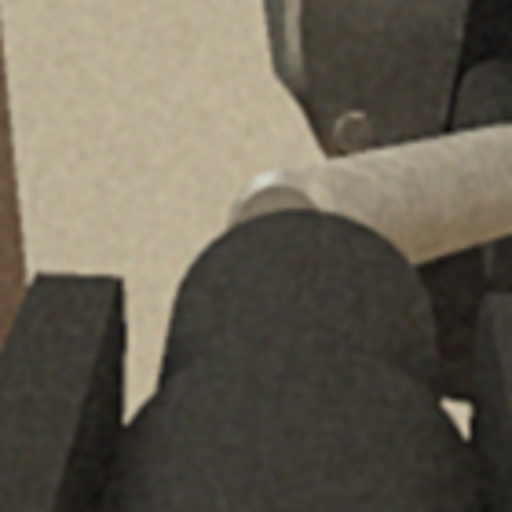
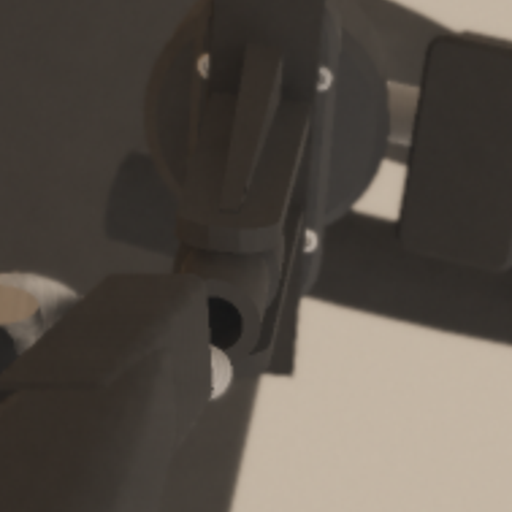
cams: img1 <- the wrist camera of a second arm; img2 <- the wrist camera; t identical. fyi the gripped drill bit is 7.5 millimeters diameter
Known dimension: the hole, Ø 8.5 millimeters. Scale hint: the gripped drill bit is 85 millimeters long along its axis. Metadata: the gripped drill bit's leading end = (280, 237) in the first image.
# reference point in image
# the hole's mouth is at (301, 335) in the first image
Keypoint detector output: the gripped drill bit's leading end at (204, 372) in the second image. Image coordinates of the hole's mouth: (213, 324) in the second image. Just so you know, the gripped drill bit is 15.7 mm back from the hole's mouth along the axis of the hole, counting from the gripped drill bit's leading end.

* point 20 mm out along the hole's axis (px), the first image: (307, 221)
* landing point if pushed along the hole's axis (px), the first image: (273, 328)
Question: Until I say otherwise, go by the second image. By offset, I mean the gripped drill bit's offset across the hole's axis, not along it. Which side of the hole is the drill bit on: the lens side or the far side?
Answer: the far side
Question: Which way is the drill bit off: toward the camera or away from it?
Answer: Away from the camera, 1.4 mm.
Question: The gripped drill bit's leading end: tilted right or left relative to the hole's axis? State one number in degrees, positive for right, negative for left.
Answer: 12
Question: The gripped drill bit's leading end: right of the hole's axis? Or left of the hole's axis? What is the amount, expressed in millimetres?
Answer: 0.6 mm right
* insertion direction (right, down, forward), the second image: [-0.12, -0.35, 0.93]
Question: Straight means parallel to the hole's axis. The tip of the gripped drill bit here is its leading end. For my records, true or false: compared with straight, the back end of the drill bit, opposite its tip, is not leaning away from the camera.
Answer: True
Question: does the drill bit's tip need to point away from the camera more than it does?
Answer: no
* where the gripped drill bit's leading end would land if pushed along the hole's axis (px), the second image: (214, 334)
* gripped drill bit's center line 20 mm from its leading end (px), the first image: (410, 203)
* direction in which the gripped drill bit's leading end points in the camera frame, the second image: [-0.02, 0.07, 1.00]
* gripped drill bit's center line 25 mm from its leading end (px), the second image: (161, 358)
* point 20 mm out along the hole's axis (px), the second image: (200, 373)
